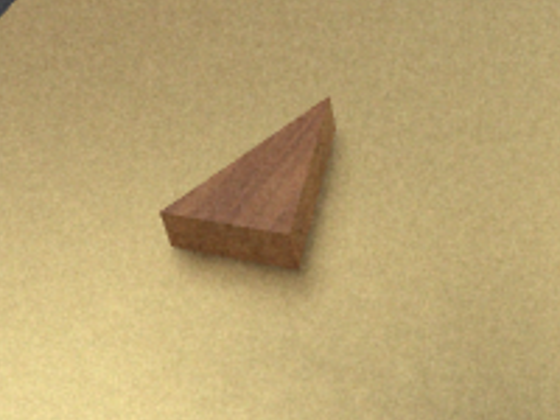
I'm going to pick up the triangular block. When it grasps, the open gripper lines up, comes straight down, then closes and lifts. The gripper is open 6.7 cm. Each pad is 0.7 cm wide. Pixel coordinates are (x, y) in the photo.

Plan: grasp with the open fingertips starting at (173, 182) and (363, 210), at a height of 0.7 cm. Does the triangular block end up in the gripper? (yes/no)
yes
